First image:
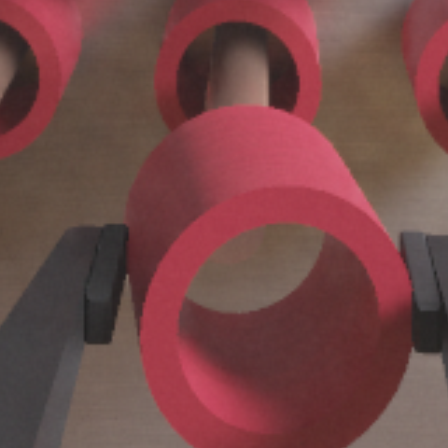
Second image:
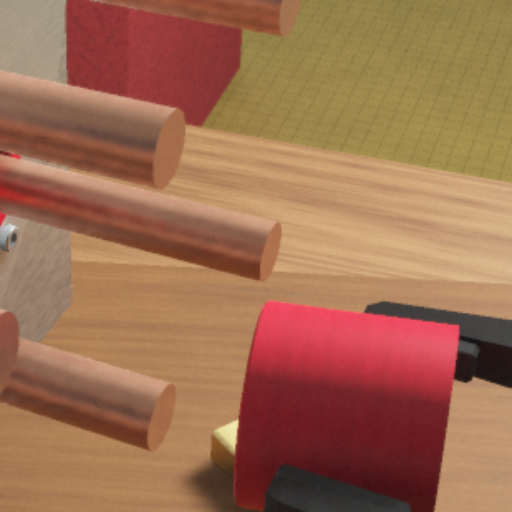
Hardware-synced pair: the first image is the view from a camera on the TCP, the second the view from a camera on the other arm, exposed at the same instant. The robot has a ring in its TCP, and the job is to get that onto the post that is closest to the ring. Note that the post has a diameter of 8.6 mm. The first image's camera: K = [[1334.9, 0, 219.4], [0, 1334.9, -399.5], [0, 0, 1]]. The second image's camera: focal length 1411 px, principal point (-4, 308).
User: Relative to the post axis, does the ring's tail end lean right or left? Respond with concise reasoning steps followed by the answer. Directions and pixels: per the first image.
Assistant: Leading end at (240, 223)
20 mm back along its center line: (276, 320)
If it were straight, that would be at (235, 326)
The difference has a component of 41.2 px right
At about 11.46 px/mm, that's 41.2 / 11.46 = 3.6 mm
Its tail end leans asin(3.6 / 20) = 10° that way, so its leading end points left
Answer: Right
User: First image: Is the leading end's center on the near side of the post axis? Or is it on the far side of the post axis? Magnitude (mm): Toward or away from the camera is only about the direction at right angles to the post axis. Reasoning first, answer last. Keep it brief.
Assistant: The first image: leading end at (240, 223), post at (226, 225)
The second image: leading end at (252, 403), post at (162, 417)
Let g be the gap along the axis, d the offset away from the first image's camera, and s the offset to the right in the first image
s ≈ 1.5 mm
In the first image it looks -0.3 mm out along the axis: 0.41 g + 0.91 d - 0.01 s = -0.3
In the second image it looks 9.5 mm out along the axis: 0.96 g + 0.19 d + 0.21 s = 9.5
Solving: g = 10.6 mm, d = -5.1 mm
Answer: Near side, 5.1 mm
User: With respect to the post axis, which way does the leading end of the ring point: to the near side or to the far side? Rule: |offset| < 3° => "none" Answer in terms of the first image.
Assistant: none
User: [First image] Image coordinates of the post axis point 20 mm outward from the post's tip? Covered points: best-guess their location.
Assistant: (219, 319)
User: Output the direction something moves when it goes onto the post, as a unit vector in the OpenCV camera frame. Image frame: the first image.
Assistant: [0.04, 0.02, 1.00]
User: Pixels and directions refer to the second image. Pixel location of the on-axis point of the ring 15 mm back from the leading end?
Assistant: (385, 423)
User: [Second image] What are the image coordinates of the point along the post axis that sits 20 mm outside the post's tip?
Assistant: (323, 468)
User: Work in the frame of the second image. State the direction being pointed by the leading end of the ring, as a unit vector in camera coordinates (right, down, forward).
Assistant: [-0.95, -0.14, 0.29]
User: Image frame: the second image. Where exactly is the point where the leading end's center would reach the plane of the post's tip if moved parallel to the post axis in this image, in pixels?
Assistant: (168, 378)
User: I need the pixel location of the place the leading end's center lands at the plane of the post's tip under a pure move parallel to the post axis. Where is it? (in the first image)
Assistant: (243, 180)
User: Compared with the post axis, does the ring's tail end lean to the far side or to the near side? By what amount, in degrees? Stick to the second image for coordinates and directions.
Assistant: Far side, 7°
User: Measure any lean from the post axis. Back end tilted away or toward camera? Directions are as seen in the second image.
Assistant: away
